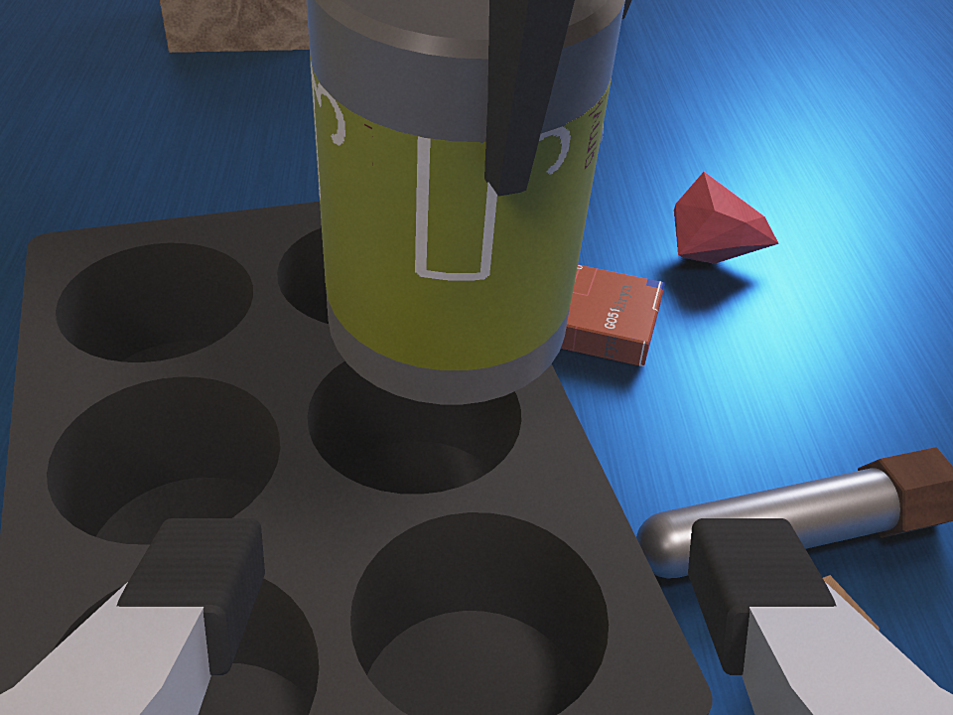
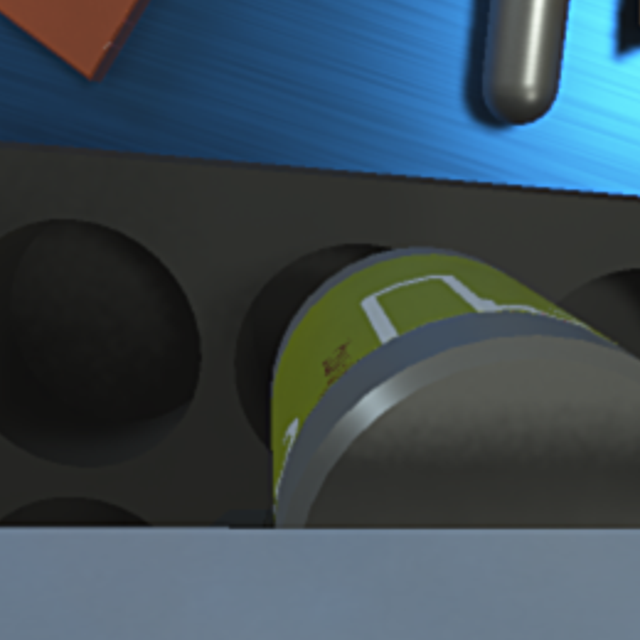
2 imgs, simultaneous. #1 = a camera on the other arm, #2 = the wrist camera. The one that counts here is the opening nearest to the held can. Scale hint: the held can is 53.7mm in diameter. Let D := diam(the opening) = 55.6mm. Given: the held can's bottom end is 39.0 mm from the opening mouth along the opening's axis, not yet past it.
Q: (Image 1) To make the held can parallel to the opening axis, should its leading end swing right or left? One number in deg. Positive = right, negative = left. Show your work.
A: Leading end at [447, 320]
50 mm back along its center line: [457, 135]
If it were straight, that would be at [452, 122]
The difference has a component of 5.3 px right
At about 5.19 px/mm, that's 5.3 / 5.19 = 1.0 mm
Its rear end leans asin(1.0 / 50) = 1° that way, so its leading end points left
So: 1
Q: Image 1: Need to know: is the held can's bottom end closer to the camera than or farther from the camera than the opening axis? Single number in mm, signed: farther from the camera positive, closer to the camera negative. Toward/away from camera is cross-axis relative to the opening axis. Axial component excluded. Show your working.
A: Image 1: leading end at [447, 320], opening at [415, 412]
Image 2: leading end at [415, 393], opening at [358, 370]
Let g be the gap along the axis, d the offset away from image 1's camera, and s the offset to the right in image 1
s ≈ 7.7 mm
In image 1 it looks 20.9 mm out along the axis: 0.71 g + 0.71 d - 0.01 s = 20.9
In image 2 it looks 10.9 mm across the axis (right is positive): -0.96 d + 0.26 s = 10.9
Solving: g = 38.8 mm, d = -9.3 mm
So: -9.3
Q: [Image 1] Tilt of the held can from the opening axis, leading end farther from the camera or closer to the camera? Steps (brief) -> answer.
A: If it were straight, the held can would be seen about 50° from end-on
It's seen about 45° from end-on
Its rear end leans 50 - 45 = 5° closer to the camera, so its leading end points farther from the camera
So: farther
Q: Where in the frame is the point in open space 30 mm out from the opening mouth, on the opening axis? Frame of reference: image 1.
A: [414, 323]
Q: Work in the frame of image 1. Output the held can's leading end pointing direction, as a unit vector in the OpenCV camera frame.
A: [-0.06, 0.68, 0.73]
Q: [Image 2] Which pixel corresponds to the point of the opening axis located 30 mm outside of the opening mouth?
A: [356, 403]
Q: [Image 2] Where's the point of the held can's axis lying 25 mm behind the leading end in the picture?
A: [436, 430]
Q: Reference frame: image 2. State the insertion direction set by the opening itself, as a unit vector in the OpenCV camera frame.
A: [0.00, -0.35, 0.94]
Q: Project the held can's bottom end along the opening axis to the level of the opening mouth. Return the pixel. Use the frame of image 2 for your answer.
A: [408, 351]
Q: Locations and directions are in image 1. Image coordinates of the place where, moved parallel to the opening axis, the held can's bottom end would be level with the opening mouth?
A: [444, 438]
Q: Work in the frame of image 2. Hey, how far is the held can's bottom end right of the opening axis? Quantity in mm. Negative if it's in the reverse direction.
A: 11.2
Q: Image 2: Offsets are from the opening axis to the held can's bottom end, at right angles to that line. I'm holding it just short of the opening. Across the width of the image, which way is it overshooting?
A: To the right.
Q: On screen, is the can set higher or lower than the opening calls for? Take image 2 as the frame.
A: higher
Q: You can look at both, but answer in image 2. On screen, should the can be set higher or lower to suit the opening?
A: lower
